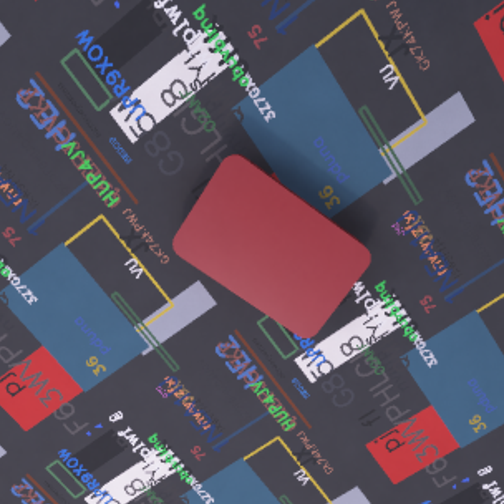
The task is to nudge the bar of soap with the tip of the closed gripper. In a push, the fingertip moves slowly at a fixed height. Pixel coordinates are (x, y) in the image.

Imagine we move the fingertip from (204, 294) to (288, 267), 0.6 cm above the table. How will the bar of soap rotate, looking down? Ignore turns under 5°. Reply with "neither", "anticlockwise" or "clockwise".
anticlockwise
